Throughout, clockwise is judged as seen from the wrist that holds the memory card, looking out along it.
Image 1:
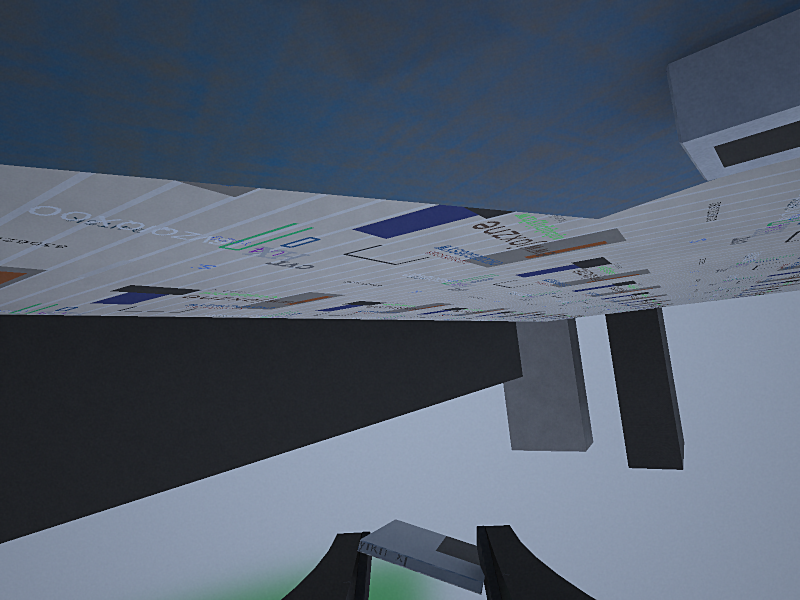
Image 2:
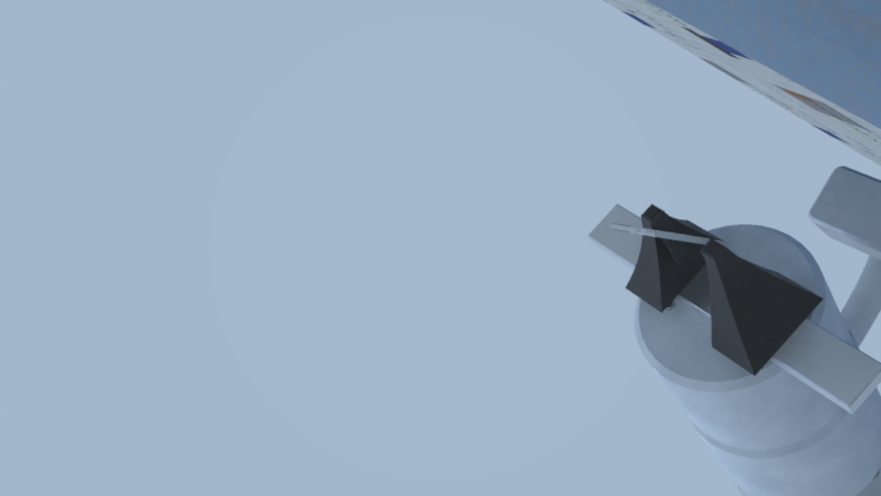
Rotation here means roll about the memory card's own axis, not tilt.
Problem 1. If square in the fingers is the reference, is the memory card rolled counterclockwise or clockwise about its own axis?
clockwise
